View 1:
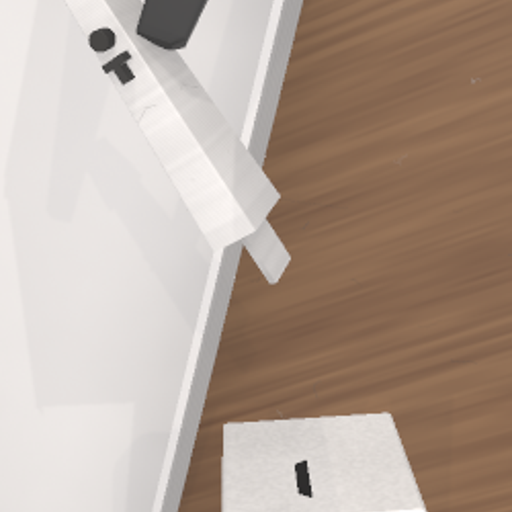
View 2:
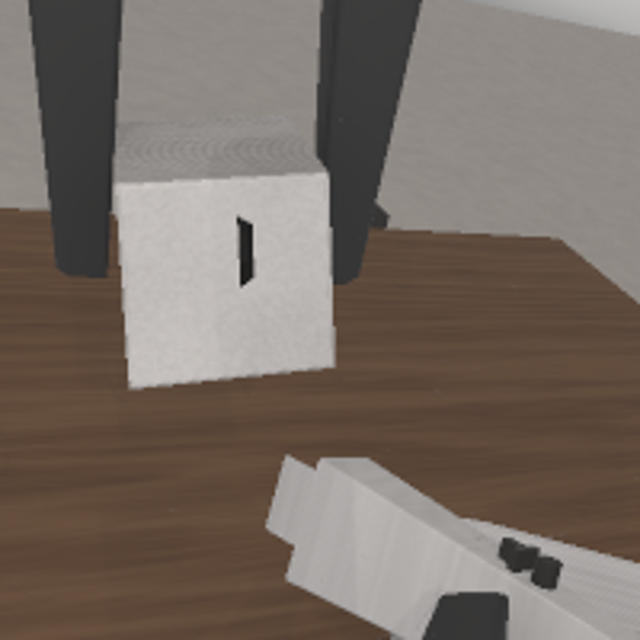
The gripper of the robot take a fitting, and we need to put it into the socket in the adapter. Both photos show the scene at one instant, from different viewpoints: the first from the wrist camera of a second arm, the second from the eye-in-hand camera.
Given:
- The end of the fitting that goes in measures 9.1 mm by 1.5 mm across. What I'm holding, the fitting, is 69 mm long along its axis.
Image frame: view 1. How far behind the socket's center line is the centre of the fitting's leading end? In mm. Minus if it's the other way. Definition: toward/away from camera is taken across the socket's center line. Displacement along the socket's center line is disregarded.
23.7
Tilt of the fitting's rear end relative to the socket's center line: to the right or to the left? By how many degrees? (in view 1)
left, 30°
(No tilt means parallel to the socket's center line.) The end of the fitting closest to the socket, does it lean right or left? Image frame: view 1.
It leans right.
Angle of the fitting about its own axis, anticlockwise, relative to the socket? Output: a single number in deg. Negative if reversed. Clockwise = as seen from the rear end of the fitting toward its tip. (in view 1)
-20
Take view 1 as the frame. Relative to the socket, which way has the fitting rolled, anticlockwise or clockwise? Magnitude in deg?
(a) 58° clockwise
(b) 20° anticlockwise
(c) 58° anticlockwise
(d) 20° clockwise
d
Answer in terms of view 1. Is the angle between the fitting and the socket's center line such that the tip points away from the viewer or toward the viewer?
toward
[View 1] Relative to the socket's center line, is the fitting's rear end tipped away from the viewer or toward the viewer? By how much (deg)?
away, 2°
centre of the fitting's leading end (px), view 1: [280, 272]
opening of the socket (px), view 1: [302, 478]
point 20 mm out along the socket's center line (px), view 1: [298, 342]
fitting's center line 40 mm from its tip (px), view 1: [125, 35]
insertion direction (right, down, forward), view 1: [0.02, 0.93, 0.36]
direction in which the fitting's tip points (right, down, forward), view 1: [0.51, 0.80, 0.30]
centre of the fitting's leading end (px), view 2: [280, 491]
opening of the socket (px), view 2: [246, 251]
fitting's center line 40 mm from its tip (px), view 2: [524, 630]
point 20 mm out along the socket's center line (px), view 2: [262, 296]
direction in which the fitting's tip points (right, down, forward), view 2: [-0.77, -0.22, 0.59]
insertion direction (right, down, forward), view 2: [-0.36, -0.22, 0.91]
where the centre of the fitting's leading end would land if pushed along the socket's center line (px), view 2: [261, 423]
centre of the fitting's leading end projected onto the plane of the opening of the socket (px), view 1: [284, 397]
